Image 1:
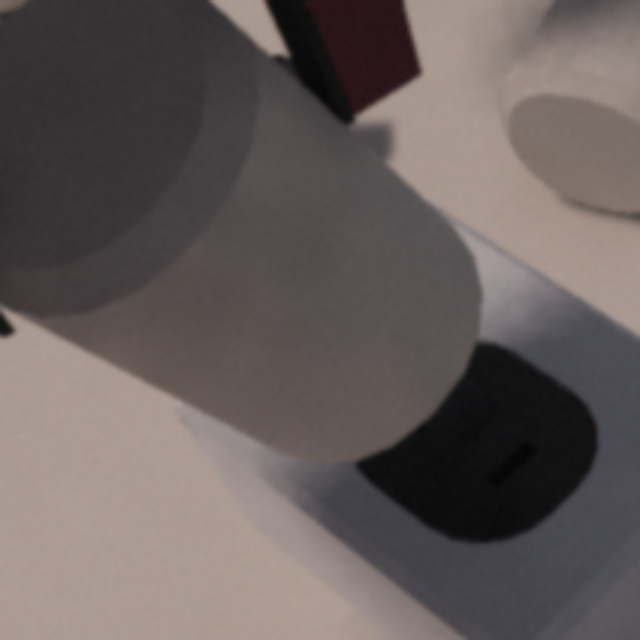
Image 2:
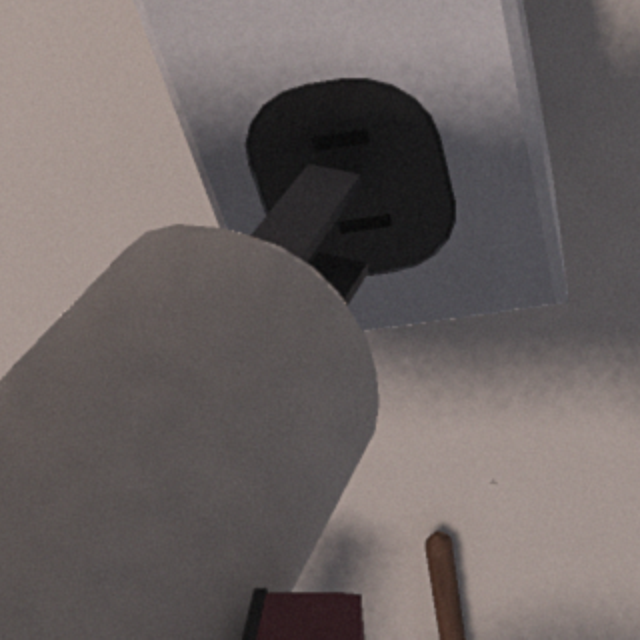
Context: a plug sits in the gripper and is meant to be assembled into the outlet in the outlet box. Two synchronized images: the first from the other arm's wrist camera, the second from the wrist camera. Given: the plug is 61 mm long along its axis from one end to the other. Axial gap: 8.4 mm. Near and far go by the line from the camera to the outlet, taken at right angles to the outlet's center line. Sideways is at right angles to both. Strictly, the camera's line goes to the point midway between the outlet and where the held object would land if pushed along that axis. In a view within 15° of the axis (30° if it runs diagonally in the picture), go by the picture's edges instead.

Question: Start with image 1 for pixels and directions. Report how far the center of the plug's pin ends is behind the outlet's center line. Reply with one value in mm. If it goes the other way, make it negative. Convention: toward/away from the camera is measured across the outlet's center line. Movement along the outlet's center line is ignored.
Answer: 1.0

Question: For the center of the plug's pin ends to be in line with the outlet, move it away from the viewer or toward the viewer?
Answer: toward

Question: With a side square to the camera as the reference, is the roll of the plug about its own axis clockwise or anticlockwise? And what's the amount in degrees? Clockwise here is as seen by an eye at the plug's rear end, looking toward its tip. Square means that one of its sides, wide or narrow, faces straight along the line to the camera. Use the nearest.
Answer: 9.3 degrees clockwise

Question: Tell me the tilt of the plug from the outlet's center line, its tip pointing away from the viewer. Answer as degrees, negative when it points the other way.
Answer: 7.4

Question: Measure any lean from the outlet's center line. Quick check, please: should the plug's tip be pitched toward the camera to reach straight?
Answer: Yes

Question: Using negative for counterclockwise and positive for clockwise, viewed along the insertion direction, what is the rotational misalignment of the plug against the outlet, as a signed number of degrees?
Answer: +9.8°

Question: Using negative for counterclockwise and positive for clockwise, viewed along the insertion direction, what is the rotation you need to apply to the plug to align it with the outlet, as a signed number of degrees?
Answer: -9.8°

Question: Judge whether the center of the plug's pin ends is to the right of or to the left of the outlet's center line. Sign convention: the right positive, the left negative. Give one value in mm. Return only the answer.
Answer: -0.9

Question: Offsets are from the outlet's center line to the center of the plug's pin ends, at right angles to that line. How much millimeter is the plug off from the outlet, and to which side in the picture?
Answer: 0.9 mm to the left

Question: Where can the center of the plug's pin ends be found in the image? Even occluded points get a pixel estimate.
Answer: x=446, y=391

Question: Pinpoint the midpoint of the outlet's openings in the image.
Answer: x=473, y=436

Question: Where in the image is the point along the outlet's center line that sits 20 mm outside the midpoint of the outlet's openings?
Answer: x=432, y=332

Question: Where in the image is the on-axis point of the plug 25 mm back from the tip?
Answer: x=324, y=304

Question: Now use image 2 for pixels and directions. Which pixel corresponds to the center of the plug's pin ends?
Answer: x=340, y=217

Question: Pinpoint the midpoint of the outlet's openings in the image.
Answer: x=353, y=183

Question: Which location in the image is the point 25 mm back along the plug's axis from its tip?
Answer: x=225, y=379

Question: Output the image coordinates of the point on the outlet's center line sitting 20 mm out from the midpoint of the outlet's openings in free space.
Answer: x=334, y=296

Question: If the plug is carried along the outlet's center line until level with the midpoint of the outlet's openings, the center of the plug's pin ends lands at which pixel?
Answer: x=348, y=175

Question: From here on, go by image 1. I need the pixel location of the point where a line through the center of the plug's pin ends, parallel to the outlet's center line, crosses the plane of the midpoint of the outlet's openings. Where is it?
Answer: x=463, y=432

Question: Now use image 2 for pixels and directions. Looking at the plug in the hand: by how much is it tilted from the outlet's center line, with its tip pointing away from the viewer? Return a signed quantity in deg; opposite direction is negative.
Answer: -5.4

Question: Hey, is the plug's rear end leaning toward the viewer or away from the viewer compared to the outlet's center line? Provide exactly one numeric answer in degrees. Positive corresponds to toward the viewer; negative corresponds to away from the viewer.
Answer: -5.4
